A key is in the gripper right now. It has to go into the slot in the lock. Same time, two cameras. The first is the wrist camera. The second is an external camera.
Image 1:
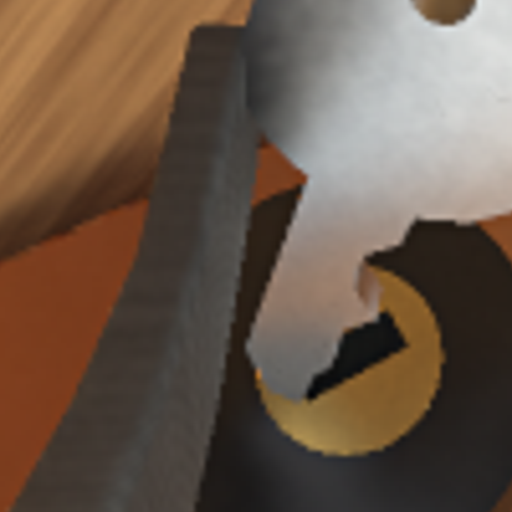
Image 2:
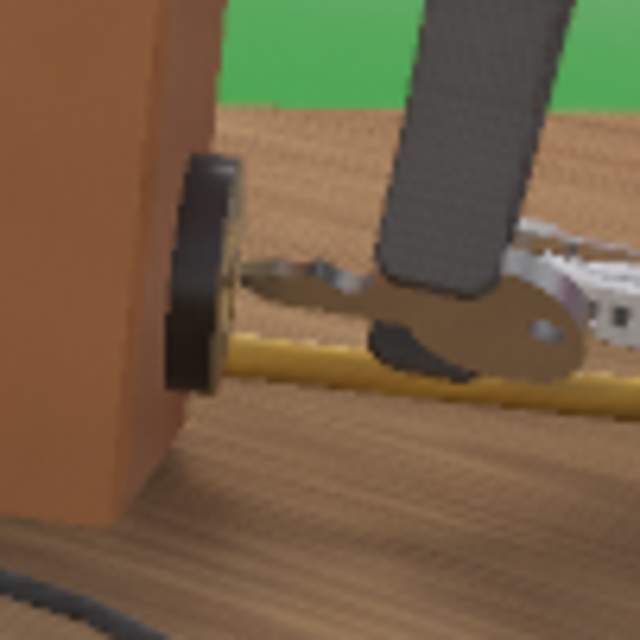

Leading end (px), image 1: (290, 380)
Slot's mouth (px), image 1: (349, 354)
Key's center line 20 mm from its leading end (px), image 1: (368, 179)
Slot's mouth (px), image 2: (228, 277)
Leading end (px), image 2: (243, 271)
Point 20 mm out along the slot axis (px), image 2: (401, 299)
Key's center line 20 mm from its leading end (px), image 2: (404, 297)
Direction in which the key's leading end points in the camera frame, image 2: [-0.83, -0.09, 0.55]
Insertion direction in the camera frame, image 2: [-0.95, -0.10, 0.30]
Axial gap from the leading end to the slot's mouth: 1 mm
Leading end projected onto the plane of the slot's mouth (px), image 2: (232, 270)
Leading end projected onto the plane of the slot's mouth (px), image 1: (290, 390)
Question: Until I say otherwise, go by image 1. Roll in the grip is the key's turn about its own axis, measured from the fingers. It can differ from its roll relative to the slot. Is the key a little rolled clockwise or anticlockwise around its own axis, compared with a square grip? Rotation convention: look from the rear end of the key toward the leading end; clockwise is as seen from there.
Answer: Clockwise
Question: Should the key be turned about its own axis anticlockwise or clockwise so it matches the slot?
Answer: Anticlockwise
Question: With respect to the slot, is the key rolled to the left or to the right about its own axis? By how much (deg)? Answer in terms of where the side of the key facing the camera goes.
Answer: 42 degrees left
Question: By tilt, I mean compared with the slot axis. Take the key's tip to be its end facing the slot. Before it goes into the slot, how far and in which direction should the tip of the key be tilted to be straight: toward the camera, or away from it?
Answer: 7° away from the camera
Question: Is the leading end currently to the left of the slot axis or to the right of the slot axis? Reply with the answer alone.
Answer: Left
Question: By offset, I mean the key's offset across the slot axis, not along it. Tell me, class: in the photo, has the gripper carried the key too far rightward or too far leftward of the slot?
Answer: It has carried it too far leftward.
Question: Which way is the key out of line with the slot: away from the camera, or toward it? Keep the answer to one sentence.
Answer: It is out of line toward the camera.
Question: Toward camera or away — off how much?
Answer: 2 mm toward the camera.
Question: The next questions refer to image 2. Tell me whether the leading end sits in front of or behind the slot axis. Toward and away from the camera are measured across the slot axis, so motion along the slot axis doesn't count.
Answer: Behind
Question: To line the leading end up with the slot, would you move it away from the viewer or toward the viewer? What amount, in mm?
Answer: 5 mm toward
